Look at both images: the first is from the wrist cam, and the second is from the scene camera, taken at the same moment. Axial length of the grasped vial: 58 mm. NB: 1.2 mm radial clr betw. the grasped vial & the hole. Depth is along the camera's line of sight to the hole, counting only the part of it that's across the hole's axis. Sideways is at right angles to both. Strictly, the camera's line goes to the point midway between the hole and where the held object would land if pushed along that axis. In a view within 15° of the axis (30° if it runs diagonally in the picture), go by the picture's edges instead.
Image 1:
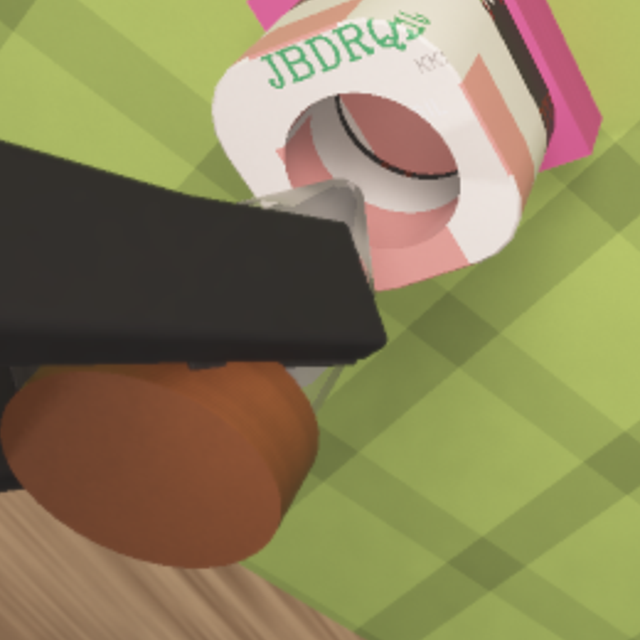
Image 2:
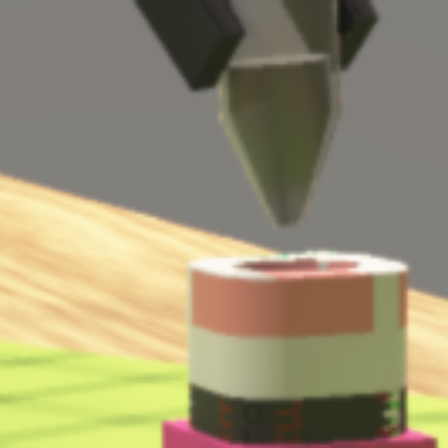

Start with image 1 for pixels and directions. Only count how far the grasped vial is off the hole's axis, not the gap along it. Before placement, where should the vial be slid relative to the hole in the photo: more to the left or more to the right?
It should be slid more to the right.
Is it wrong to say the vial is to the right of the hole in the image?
Yes
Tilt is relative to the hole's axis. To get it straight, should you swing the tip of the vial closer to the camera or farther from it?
farther
